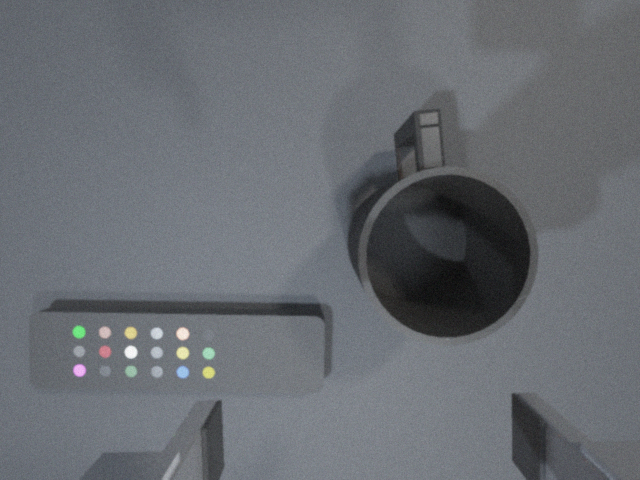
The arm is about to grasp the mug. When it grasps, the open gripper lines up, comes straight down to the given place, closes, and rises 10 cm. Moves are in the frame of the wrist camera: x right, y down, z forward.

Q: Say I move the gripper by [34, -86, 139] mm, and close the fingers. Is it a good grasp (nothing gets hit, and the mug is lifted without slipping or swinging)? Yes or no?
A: Yes

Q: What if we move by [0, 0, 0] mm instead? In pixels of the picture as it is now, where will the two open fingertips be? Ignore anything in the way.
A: [223, 432] and [510, 426]

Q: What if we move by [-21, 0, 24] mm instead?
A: [172, 404] and [416, 398]

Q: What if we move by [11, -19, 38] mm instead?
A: [276, 336] and [501, 331]

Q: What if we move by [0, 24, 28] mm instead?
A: [239, 472] and [478, 467]

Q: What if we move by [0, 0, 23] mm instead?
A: [237, 404] and [483, 399]

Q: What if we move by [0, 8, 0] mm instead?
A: [223, 463] and [511, 457]
